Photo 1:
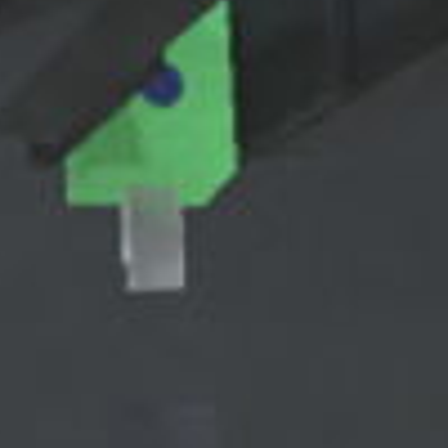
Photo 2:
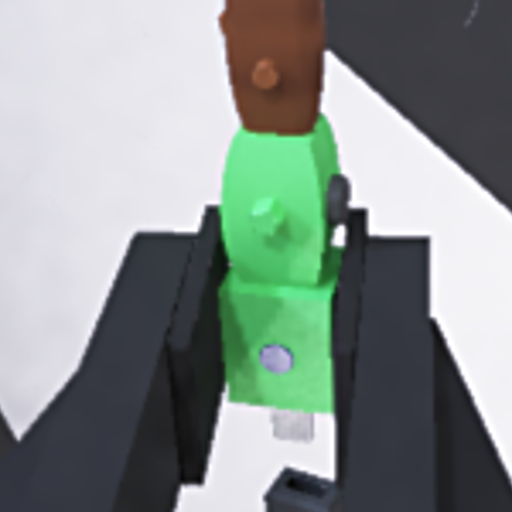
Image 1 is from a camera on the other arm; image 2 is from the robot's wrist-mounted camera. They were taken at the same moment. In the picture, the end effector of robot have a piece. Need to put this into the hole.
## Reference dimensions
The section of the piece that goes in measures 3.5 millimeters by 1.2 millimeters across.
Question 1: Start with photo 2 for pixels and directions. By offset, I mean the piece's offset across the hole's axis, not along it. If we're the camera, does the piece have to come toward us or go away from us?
away from us

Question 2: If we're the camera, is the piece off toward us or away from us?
toward us

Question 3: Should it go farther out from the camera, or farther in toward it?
Farther out from the camera, 1.7 mm.

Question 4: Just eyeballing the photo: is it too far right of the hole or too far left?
It's too far left.

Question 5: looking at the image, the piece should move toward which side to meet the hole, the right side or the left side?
the right side

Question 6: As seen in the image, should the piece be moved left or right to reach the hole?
Right
